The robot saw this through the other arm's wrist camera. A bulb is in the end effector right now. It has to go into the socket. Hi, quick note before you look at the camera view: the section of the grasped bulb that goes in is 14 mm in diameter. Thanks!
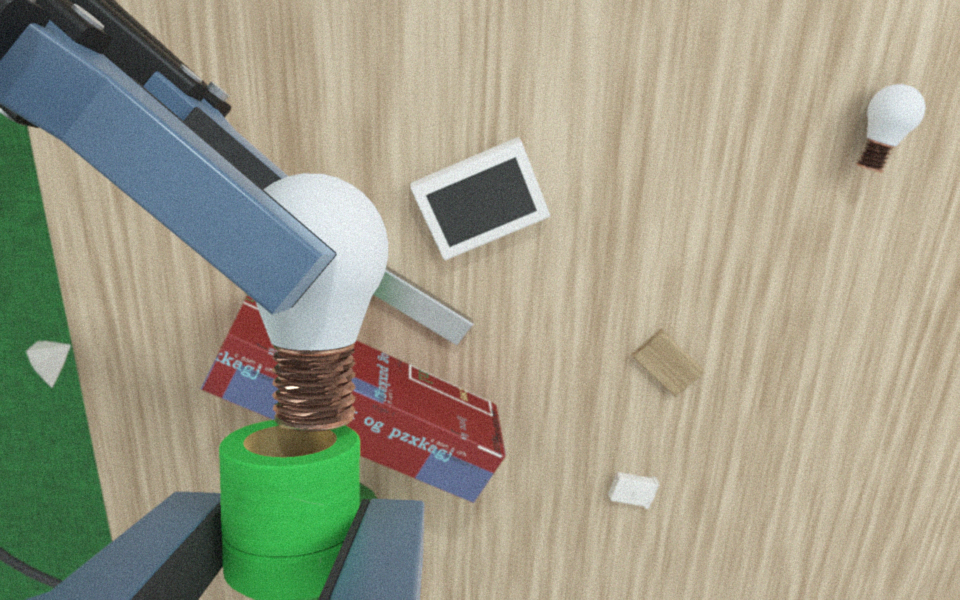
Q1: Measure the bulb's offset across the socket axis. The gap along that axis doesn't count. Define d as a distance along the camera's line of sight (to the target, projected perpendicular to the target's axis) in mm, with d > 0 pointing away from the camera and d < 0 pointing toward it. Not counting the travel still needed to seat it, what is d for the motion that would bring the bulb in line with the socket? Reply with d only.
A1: -1.9

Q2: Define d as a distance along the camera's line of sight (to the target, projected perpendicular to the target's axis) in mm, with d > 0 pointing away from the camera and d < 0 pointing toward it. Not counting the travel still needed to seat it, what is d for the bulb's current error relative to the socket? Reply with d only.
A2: 1.9

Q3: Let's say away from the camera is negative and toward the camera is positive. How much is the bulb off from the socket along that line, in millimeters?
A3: -1.9 mm

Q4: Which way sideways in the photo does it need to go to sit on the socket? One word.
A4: left

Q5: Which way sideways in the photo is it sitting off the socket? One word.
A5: right
